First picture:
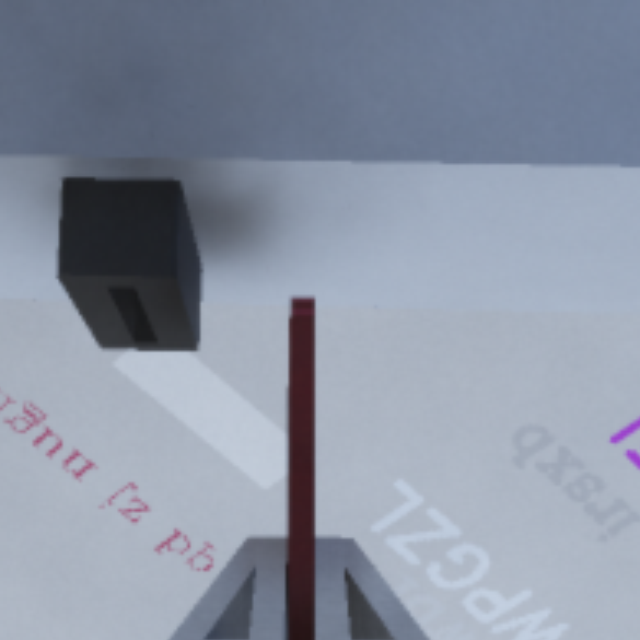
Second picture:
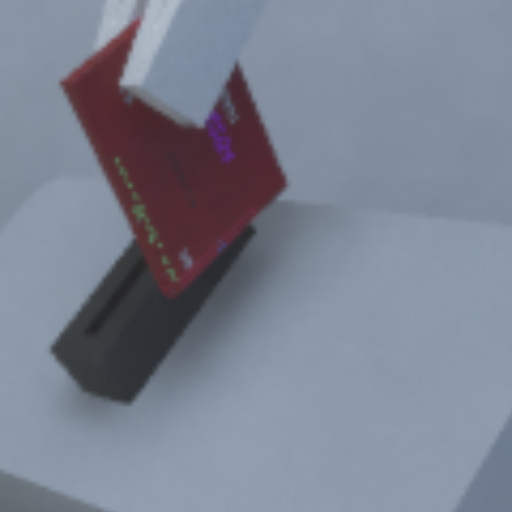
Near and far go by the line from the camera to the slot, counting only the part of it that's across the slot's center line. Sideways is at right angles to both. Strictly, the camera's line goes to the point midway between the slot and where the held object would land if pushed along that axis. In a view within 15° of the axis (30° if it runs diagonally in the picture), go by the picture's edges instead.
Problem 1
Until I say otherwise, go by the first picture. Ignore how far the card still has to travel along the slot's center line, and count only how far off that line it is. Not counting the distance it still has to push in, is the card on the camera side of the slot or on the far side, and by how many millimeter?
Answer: On the camera side, 5.4 mm.
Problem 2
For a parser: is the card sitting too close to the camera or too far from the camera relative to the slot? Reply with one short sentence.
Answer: It is too close to the camera.
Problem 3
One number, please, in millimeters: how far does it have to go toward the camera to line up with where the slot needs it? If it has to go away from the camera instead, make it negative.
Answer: -5.4 mm
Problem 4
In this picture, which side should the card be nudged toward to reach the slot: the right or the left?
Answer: It should be nudged toward the left.
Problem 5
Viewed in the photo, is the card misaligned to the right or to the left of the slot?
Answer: Right
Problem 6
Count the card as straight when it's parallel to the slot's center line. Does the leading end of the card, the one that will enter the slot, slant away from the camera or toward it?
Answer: away
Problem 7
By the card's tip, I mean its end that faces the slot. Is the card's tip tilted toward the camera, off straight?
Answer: No.
